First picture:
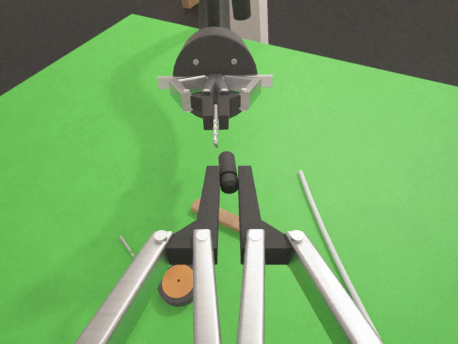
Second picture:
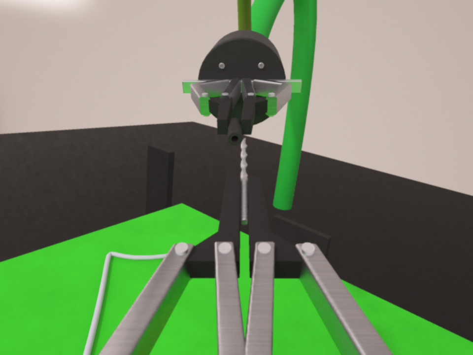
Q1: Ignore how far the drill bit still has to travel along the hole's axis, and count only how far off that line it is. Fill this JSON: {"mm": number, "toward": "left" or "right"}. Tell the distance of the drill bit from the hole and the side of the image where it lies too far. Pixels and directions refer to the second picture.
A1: {"mm": 5, "toward": "right"}
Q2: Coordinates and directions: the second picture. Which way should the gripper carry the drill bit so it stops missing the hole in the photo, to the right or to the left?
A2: It should carry it to the left.
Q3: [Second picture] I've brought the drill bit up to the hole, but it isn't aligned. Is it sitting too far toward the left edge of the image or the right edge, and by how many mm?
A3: The right edge, 5 mm
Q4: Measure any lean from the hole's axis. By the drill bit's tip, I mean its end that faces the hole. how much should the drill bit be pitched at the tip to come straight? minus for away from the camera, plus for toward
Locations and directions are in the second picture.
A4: -7°
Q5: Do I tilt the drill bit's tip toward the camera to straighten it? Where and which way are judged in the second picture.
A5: No.
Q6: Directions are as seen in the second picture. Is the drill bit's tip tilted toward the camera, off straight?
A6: Yes.
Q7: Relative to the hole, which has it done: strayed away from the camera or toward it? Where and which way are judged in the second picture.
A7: toward
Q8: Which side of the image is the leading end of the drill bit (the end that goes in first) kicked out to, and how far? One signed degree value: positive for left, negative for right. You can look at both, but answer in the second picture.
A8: -2°
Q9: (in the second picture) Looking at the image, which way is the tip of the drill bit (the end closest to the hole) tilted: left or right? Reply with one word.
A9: right
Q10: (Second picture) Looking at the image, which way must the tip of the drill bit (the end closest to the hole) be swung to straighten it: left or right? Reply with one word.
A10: left
